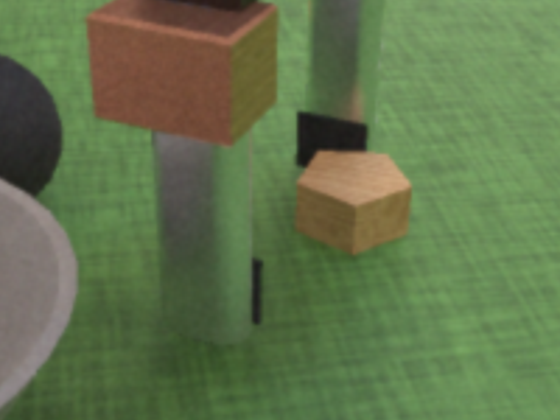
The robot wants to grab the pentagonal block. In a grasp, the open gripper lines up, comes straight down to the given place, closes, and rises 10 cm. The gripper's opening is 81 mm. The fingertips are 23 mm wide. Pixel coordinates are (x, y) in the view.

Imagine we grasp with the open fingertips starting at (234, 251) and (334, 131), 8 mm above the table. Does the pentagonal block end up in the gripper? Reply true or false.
true
